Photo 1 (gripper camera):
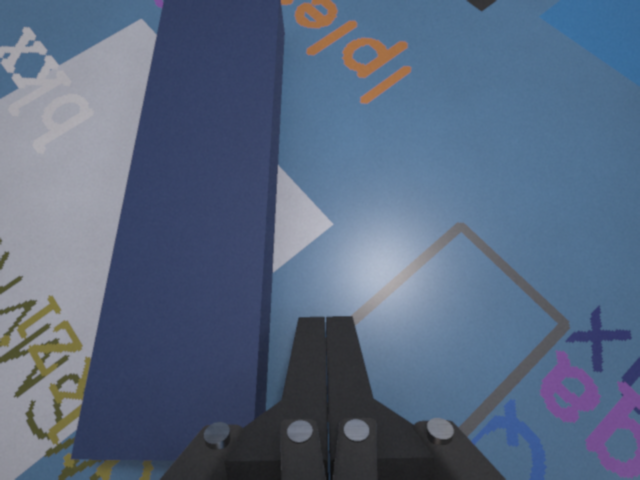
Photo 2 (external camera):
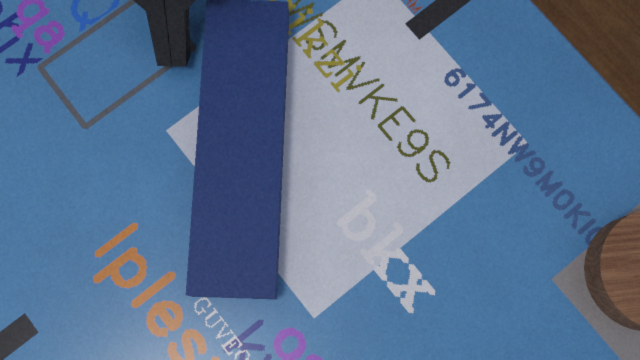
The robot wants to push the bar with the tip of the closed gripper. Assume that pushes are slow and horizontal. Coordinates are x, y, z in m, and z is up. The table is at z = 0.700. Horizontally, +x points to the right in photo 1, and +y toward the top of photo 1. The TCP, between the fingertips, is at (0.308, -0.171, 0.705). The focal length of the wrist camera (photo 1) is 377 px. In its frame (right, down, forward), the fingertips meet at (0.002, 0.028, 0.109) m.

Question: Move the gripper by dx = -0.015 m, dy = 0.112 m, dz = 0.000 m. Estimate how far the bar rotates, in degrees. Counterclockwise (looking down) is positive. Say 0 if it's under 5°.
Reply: 0
